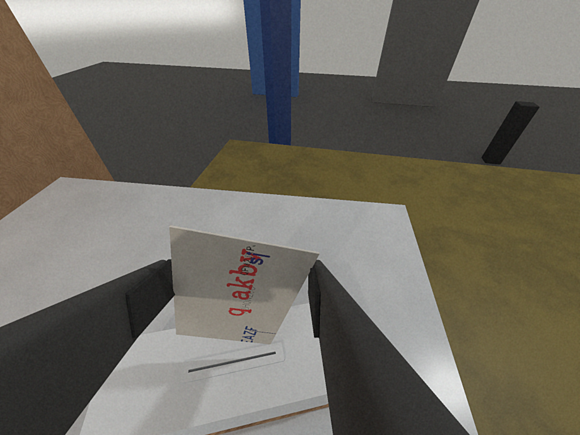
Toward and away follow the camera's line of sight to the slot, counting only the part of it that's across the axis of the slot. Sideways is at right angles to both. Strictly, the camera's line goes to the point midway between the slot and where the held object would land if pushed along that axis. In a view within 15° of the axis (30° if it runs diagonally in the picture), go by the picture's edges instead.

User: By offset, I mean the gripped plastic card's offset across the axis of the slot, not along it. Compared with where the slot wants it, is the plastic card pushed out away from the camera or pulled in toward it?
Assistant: Pushed out
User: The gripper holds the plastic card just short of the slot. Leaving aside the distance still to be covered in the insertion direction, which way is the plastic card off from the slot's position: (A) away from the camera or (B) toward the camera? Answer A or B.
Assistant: A
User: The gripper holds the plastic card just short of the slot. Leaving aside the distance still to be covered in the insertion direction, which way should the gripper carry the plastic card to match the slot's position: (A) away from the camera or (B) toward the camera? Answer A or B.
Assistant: B
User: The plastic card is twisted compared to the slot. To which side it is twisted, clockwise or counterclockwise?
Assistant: Clockwise
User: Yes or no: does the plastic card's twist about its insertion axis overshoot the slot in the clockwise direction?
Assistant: Yes
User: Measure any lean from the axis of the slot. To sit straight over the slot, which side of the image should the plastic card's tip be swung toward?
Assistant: Right
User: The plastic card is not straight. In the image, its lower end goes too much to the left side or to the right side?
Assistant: left
